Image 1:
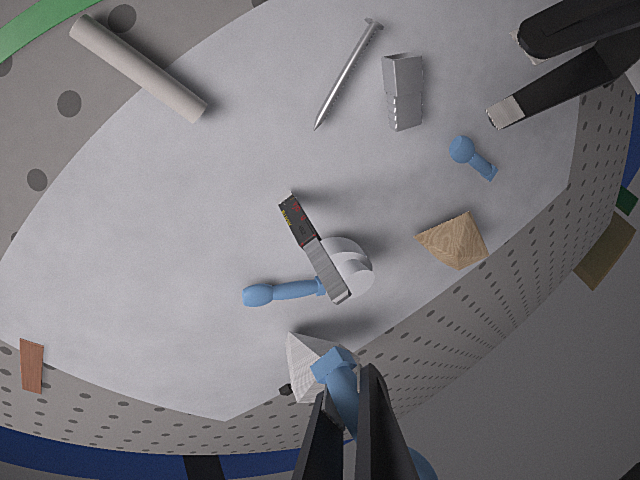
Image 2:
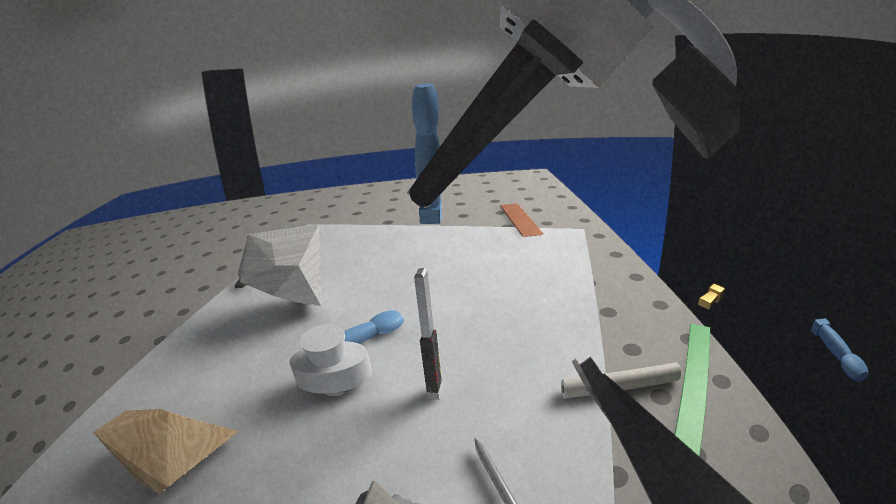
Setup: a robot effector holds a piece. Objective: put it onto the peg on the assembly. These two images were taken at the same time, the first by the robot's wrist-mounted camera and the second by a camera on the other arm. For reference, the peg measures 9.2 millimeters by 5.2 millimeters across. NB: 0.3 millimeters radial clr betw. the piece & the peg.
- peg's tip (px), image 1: (343, 299)
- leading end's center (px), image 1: (329, 358)
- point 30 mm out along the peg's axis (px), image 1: (373, 351)
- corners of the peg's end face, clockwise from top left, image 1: (336, 302), (347, 294), (350, 296), (338, 304)
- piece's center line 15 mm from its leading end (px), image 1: (345, 387)
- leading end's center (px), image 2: (431, 218)
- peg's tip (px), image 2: (420, 271)
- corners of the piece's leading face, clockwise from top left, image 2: (422, 212), (442, 212), (440, 224), (419, 224)
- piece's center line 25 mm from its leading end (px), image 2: (428, 174)
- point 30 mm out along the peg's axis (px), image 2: (414, 218)
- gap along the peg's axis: 2.35 cm
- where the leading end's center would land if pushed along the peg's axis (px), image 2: (434, 257)
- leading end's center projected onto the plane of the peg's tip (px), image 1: (309, 316)
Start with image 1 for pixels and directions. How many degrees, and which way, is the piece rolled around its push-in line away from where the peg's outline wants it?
7° counterclockwise.
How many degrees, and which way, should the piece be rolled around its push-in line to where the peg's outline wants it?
7° clockwise.
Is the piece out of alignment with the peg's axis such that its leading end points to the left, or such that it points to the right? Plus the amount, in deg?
left, 3 deg
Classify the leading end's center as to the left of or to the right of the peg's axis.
left
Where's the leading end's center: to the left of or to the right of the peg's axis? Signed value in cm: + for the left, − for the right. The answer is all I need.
1.75
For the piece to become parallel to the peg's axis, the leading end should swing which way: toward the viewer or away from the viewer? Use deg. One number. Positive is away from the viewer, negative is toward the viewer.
-4
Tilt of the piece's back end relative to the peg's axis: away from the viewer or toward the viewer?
toward
